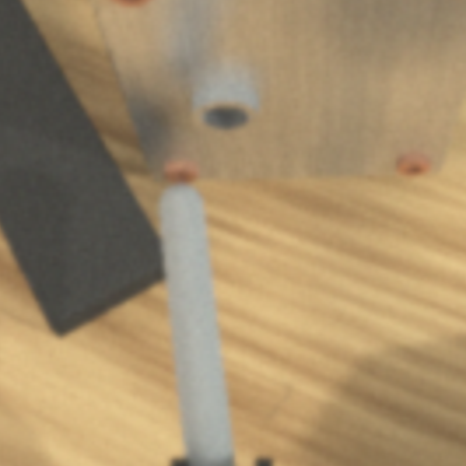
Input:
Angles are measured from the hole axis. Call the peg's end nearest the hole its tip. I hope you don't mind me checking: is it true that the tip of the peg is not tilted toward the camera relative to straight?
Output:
Yes
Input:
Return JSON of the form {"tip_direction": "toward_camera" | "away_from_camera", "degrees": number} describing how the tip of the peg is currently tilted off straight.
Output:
{"tip_direction": "away_from_camera", "degrees": 5}
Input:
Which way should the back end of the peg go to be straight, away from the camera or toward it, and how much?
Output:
Away from the camera, 5 degrees.
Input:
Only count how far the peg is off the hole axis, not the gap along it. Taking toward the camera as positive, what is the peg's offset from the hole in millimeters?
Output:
-9.8 mm
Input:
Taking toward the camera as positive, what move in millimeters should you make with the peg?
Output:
9.8 mm
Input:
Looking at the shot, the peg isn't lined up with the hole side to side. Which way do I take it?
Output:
Right
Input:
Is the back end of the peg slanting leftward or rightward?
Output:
It slants rightward.
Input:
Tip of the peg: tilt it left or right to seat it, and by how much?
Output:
Right by 7°
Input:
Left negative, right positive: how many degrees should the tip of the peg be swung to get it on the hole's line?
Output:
7°
